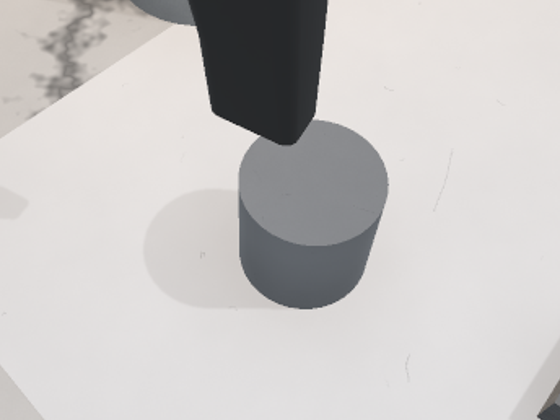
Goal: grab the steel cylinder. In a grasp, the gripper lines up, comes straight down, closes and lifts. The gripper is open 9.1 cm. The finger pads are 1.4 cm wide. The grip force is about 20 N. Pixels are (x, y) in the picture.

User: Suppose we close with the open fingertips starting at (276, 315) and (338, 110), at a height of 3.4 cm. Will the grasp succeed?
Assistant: Yes.
